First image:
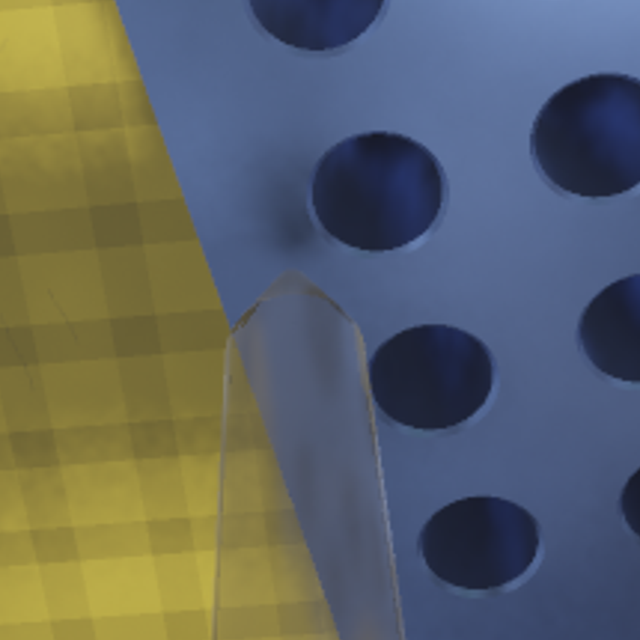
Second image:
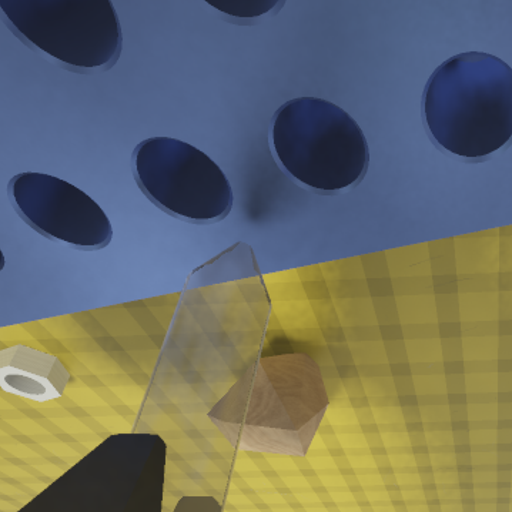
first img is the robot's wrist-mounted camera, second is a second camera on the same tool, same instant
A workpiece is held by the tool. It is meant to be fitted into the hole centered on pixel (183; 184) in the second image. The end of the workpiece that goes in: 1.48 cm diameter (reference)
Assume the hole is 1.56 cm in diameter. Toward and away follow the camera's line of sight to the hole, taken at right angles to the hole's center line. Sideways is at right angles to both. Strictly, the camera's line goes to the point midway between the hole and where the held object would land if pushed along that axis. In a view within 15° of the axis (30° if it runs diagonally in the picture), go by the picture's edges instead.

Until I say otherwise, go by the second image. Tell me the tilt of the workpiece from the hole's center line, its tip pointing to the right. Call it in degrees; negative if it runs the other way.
+1

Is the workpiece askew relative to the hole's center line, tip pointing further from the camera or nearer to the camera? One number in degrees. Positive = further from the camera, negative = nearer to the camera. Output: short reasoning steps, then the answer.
Tip at (243, 249)
50 mm back along its center line: (177, 471)
If it were straight, that would be at (179, 477)
The difference has a component of 5.2 px nearer to the camera
At about 2.83 px/mm, that's 5.2 / 2.83 = 1.8 mm
Its back end leans asin(1.8 / 50) = 2° that way, so its tip points further from the camera
Answer: +2

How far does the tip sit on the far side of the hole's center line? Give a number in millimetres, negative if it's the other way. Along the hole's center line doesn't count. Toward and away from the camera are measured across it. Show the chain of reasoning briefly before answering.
The second image: tip at (243, 249), hole at (183, 184)
The first image: tip at (292, 282), hole at (377, 196)
Let g be the gap along the axis, d the offset away from the second image's camera, and s the offset to the right in the second image
s ≈ 12.7 mm
In the second image it looks 5.3 mm out along the axis: 0.66 g + 0.75 d - 0.06 s = 5.3
In the first image it looks 8.7 mm out along the axis: 0.48 g - 0.56 d + 0.67 s = 8.7
Solving: g = 4.8 mm, d = 3.8 mm
Answer: +3.8
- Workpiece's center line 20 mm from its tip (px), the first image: (297, 396)
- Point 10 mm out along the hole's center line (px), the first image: (383, 240)
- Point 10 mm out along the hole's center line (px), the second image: (169, 220)
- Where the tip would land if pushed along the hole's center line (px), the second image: (248, 233)
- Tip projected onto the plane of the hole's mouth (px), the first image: (292, 260)
